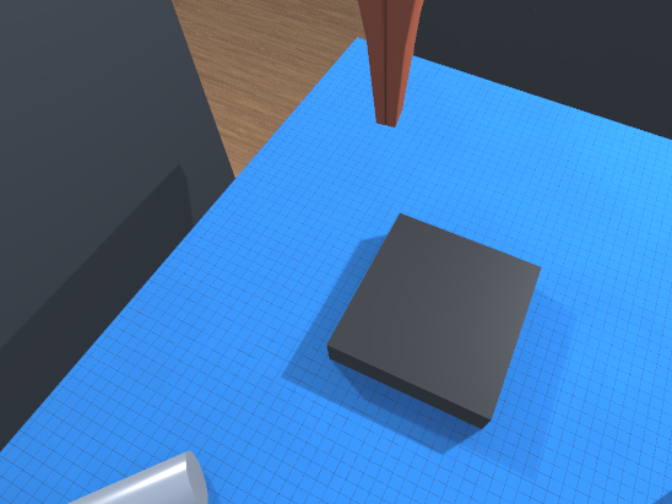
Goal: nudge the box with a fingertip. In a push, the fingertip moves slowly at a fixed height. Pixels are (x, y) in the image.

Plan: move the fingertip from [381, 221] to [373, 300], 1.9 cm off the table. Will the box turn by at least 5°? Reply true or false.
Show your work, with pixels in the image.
In the image, it goes mostly down.
The center of mass is at [437, 312].
The push's line passes left of the center of mass.
Pushing down, left of the center of mass, turns it counterclockwise.
Answer: true
